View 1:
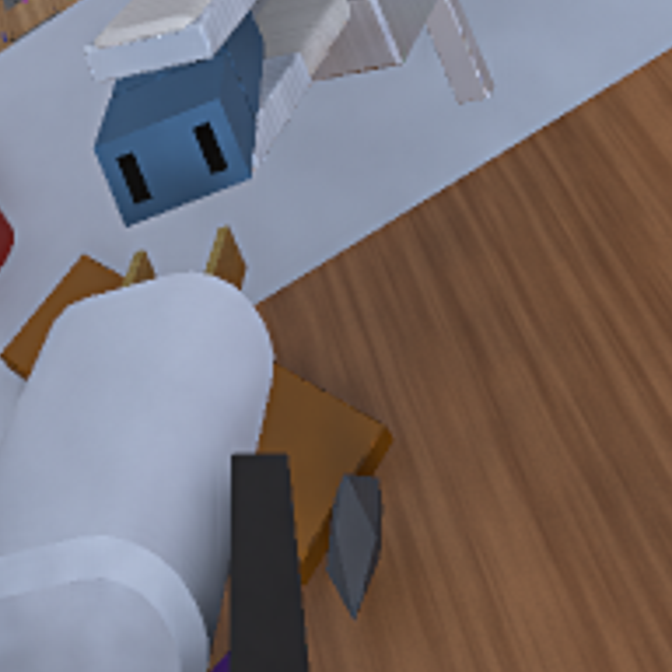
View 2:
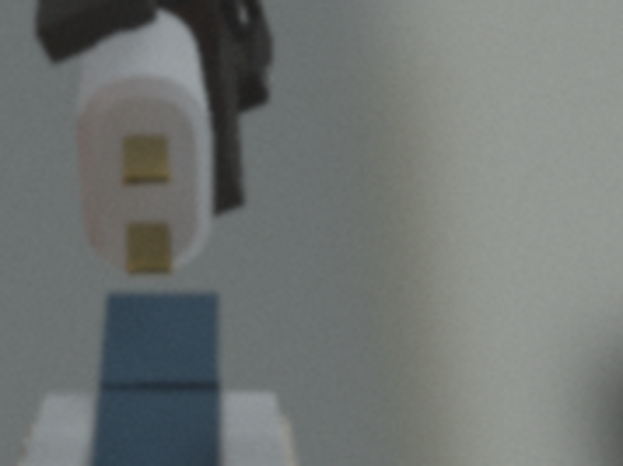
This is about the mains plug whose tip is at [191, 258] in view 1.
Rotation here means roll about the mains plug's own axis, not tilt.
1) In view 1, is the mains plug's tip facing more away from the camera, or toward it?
Away
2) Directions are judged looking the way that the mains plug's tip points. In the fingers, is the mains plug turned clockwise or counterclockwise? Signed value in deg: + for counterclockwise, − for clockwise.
24
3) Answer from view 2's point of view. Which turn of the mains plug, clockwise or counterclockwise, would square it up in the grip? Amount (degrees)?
24 deg counterclockwise
